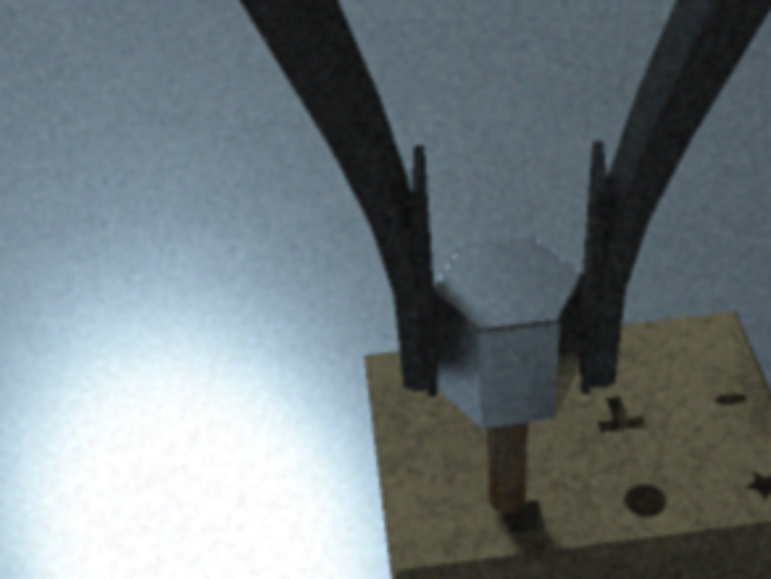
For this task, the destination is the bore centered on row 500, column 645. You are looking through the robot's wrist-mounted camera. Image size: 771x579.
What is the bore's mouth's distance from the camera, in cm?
18.4 cm
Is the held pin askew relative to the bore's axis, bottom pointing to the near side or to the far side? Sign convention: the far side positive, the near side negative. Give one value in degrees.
0
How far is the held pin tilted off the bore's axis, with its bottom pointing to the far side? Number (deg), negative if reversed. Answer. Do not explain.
0
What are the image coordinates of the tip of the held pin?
[507, 498]
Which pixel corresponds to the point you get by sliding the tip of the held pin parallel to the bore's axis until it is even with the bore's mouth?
[507, 509]
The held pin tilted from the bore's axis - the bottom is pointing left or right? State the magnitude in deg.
0°
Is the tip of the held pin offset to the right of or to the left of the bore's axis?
Left
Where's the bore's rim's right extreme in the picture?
[667, 502]
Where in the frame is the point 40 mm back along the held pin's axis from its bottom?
[507, 311]
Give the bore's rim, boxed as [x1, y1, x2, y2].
[623, 484, 667, 517]
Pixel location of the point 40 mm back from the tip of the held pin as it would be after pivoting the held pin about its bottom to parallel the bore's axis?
[507, 311]
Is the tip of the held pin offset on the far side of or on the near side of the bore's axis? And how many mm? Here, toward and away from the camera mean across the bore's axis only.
Near side, 4 mm
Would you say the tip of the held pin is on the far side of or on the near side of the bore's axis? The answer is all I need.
Near side
